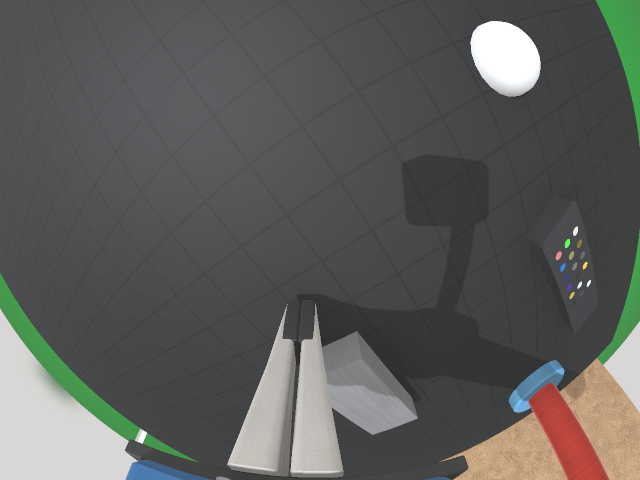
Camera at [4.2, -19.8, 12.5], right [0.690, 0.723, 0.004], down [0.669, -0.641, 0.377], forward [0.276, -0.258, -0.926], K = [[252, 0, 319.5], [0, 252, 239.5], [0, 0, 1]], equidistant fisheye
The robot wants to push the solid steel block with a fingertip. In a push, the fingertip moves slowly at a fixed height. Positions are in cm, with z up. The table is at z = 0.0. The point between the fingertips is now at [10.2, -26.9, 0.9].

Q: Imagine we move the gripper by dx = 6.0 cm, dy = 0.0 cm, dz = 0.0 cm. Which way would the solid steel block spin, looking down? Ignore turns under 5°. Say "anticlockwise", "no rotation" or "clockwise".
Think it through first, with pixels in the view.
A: The push goes from [302, 312] to [365, 359].
In the view, it goes mostly right.
The center of mass is at [366, 393].
The push's line passes above the center of mass.
Pushing right, above the center of mass, turns it clockwise.
Answer: clockwise

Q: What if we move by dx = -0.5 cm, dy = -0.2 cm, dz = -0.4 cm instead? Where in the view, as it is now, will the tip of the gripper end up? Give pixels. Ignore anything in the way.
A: [294, 304]

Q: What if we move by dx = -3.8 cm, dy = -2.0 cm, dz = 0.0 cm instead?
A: [231, 291]

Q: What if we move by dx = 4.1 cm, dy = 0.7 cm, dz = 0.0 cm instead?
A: [354, 341]

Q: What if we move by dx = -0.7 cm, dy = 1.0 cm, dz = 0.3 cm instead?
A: [305, 299]
